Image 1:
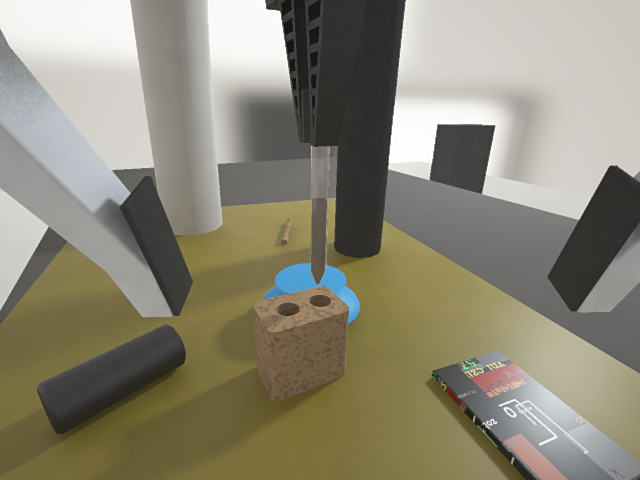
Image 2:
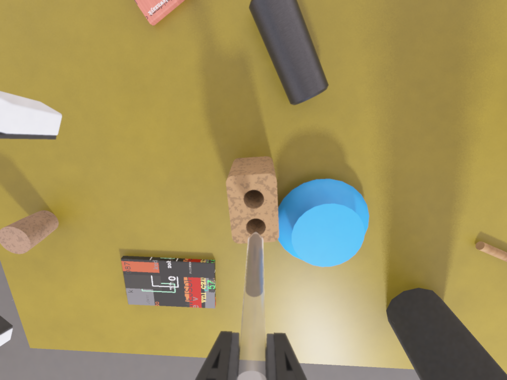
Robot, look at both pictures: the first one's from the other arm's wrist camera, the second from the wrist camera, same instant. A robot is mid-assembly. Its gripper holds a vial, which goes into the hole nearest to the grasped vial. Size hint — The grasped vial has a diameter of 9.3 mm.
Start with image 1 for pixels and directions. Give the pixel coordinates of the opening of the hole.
(320, 300)
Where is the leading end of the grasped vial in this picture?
(317, 284)
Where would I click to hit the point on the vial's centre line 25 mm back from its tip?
(318, 244)
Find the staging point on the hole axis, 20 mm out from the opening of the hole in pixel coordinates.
(320, 270)
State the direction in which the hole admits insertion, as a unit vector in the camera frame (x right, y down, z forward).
[-0.02, 0.93, 0.37]
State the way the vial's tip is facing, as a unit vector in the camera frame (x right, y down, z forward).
[-0.02, 0.93, 0.37]
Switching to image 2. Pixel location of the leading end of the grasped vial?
(255, 233)
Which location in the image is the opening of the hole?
(255, 227)
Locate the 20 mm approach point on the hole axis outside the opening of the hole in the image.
(255, 243)
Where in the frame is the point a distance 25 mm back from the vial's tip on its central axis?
(255, 256)
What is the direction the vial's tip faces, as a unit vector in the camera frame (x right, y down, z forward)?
[0.02, -0.35, 0.94]
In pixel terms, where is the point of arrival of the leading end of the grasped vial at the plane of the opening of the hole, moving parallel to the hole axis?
(255, 224)
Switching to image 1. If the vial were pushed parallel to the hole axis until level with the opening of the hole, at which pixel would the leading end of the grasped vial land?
(317, 301)
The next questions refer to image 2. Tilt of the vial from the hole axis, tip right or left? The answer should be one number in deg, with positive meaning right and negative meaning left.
0
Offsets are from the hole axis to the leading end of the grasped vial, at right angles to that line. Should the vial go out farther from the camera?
Yes
